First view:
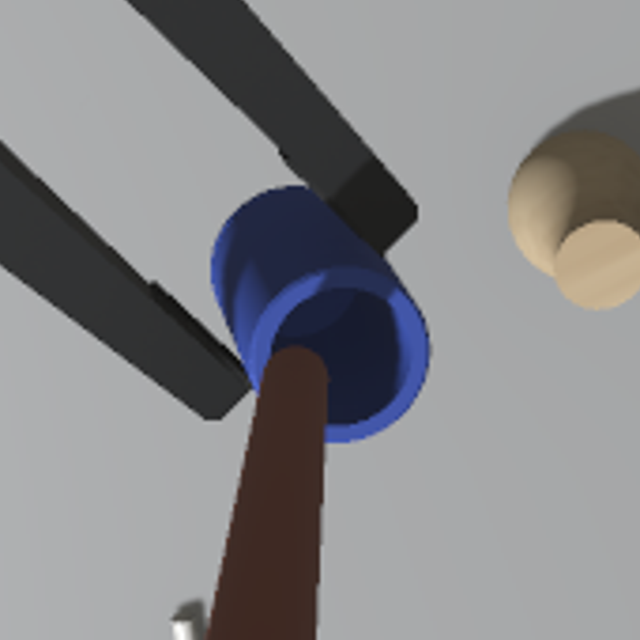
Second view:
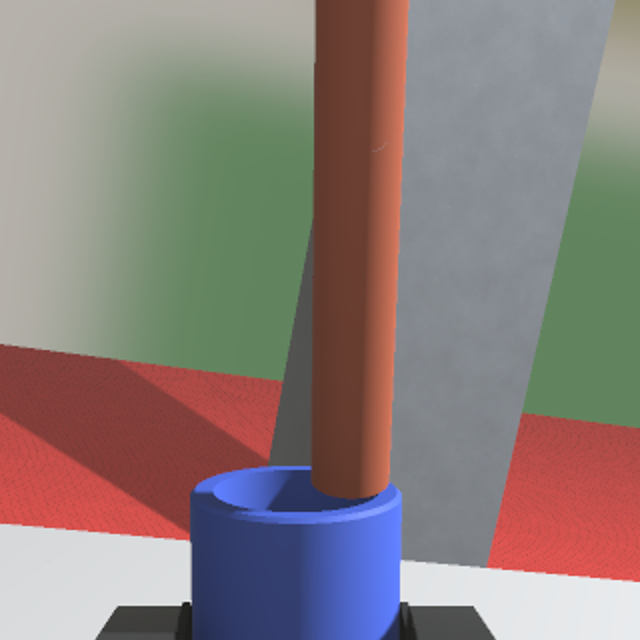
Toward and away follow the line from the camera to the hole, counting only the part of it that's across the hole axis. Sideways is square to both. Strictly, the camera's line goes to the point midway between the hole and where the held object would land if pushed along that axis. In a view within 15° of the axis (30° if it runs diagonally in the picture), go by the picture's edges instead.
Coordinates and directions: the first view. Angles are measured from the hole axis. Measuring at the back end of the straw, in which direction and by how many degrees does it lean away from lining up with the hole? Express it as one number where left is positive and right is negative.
+4°

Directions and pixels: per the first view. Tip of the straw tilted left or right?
Right

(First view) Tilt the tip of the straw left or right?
Left

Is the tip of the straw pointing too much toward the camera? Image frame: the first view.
No

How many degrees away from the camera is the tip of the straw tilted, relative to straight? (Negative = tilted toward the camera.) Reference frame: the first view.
13°

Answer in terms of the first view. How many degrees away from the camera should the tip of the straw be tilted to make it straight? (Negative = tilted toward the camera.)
-13°

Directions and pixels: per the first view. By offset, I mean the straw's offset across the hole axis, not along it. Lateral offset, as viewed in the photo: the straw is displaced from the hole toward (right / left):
Left

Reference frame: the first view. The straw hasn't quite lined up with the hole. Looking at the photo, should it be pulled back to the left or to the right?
It should be pulled back to the right.
